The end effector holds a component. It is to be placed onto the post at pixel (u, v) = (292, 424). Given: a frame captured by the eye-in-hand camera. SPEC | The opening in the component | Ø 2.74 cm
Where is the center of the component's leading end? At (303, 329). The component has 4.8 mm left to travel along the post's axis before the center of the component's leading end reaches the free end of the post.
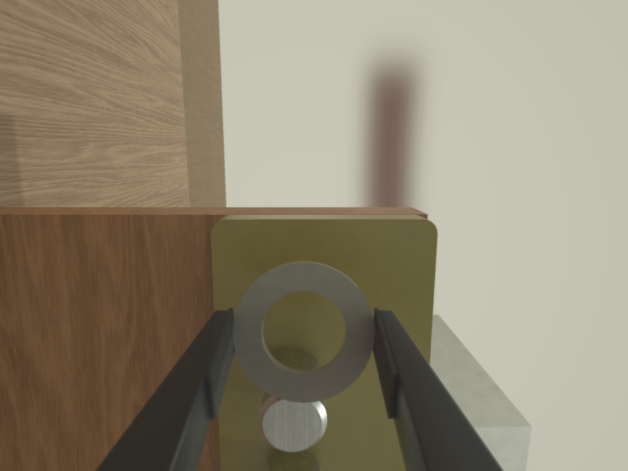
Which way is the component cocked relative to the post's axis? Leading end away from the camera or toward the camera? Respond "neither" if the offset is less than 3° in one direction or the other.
Away
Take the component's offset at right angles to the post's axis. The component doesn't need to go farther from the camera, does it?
Yes, it does.
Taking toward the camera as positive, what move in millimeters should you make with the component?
-38.5 mm
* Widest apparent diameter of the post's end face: 59 px
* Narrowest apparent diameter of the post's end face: 53 px
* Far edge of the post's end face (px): (292, 451)
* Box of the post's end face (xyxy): [262, 397, 321, 451]
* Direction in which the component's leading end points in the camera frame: [-0.01, -0.04, 1.00]
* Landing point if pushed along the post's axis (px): (303, 324)
